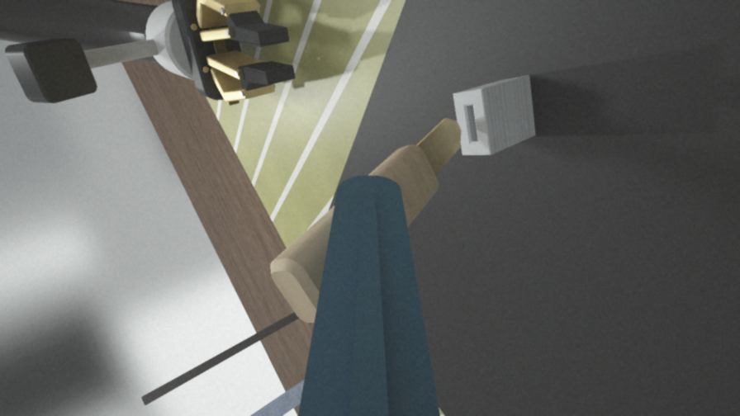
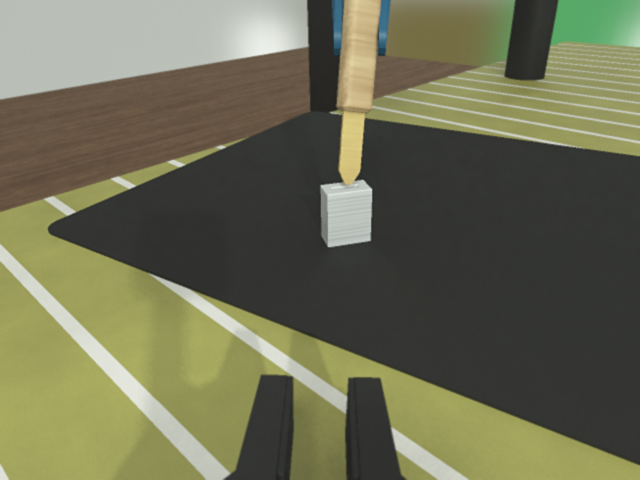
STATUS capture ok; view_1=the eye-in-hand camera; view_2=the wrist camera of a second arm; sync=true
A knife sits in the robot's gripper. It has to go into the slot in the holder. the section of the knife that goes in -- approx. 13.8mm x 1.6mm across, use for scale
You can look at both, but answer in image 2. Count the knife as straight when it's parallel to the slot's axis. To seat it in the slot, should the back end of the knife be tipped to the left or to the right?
left
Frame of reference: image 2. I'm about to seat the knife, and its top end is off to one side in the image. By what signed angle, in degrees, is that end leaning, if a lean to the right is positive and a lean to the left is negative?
4°
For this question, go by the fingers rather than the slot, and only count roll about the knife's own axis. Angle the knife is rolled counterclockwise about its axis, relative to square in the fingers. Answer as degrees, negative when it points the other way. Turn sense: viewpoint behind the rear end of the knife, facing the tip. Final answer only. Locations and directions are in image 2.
31
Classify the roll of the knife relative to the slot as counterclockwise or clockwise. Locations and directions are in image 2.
counterclockwise
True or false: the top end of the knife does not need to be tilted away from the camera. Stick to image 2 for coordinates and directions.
True
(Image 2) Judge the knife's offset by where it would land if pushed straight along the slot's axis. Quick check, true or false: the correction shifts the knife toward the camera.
False
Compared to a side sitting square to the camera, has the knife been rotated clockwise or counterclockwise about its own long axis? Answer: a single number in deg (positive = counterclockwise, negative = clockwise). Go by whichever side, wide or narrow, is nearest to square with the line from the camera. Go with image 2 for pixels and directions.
29
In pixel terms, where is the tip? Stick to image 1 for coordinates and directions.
(458, 126)
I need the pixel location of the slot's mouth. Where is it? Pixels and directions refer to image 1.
(471, 124)
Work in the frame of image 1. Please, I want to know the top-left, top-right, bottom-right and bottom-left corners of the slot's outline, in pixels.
(465, 106), (471, 105), (477, 141), (470, 142)
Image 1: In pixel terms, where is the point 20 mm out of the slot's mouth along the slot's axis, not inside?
(439, 135)
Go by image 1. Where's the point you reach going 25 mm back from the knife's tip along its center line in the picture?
(436, 149)
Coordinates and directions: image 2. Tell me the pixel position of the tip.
(348, 184)
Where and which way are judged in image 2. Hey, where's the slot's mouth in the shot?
(346, 187)
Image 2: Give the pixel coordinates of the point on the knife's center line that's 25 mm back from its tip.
(351, 141)
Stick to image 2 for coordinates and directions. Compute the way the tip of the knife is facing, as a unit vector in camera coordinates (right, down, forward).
[-0.07, 0.98, 0.17]
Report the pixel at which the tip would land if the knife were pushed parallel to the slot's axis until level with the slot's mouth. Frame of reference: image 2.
(348, 189)
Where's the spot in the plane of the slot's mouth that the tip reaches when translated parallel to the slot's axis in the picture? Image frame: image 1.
(463, 124)
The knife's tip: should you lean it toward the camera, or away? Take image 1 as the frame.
toward
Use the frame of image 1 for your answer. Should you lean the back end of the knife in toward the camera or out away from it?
away
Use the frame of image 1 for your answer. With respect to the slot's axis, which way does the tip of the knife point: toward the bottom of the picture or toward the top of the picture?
up
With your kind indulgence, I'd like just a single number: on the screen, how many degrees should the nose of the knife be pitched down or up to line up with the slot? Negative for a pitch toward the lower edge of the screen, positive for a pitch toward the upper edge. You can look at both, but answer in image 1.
-13°
